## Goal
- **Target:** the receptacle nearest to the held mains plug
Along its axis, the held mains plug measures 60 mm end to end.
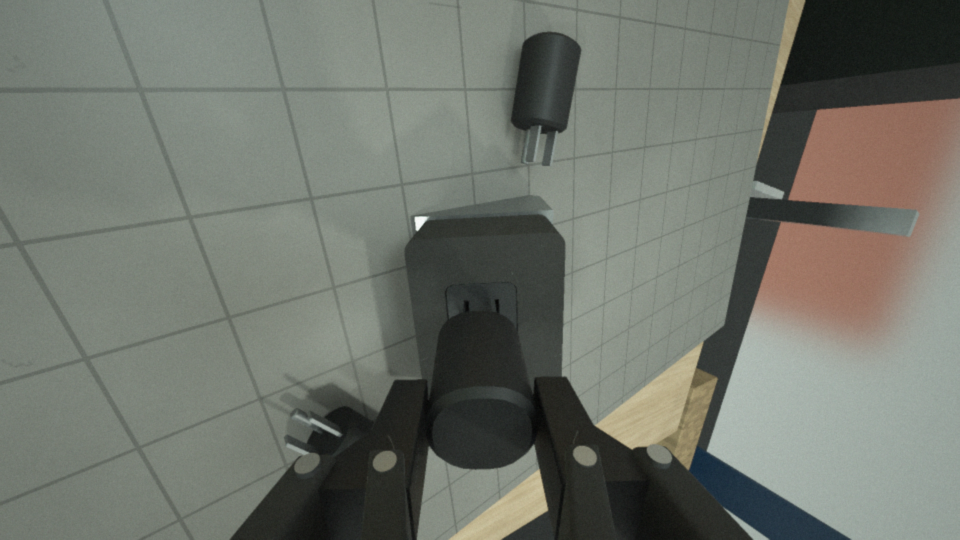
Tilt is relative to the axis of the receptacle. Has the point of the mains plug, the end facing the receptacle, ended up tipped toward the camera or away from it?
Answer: Toward the camera
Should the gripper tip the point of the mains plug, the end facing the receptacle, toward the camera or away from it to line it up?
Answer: Away from it
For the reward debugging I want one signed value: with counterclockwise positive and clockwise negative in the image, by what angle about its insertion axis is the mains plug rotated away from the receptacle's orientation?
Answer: -3°
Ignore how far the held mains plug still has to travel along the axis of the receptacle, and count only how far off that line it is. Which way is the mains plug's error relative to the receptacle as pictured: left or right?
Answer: Left
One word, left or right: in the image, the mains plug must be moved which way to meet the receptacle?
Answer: right
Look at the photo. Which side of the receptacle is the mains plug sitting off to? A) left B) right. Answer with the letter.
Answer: A
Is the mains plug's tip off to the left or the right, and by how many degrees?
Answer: The left, 3°
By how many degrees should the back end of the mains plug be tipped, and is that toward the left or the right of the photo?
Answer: 3°, toward the left.
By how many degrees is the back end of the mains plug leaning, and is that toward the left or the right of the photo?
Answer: 3°, toward the right.
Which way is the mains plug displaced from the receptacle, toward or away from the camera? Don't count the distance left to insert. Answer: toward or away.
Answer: toward
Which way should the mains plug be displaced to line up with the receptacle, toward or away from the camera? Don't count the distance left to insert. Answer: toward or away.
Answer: away
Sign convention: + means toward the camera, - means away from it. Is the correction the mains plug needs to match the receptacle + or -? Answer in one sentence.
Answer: The correction is -.
